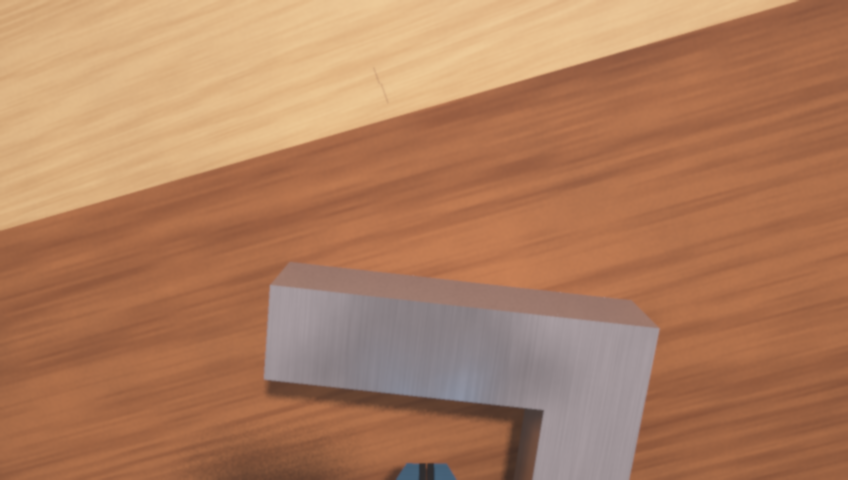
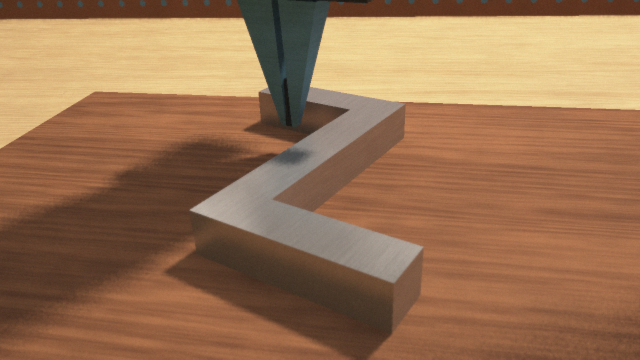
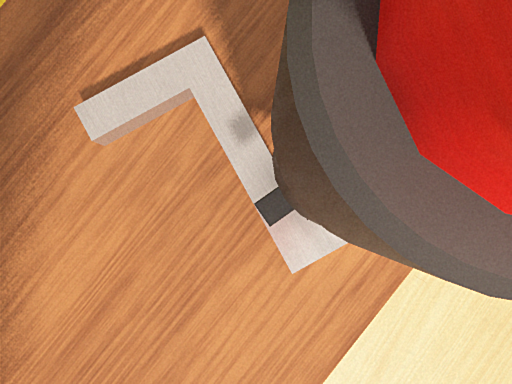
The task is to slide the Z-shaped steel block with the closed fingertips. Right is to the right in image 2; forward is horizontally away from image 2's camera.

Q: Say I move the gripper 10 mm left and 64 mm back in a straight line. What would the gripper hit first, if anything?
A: The Z-shaped steel block
